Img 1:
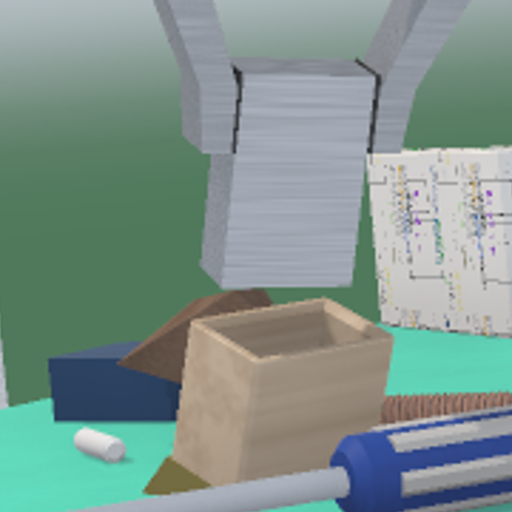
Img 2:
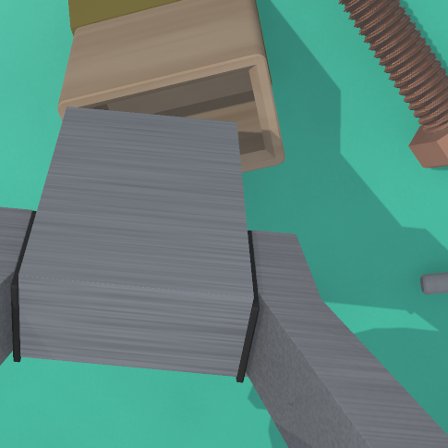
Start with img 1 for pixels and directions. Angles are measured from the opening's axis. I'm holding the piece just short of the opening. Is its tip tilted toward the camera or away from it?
Toward the camera.
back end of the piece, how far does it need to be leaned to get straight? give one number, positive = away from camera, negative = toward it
-2°
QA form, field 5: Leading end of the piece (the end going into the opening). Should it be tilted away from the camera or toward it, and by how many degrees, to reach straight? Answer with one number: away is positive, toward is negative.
2°
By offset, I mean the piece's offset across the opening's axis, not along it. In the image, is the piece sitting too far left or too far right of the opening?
Left
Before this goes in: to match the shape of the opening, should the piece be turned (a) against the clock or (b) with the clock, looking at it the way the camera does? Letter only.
a
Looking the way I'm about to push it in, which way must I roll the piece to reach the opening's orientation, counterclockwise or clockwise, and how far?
Counterclockwise, 20°.
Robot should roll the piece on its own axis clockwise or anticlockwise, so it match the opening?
anticlockwise
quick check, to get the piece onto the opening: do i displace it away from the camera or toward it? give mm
toward the camera, 1.1 mm
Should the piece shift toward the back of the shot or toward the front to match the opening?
Toward the front
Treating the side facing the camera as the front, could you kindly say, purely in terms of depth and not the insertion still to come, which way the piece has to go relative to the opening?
Toward the front
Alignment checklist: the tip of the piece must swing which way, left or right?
left
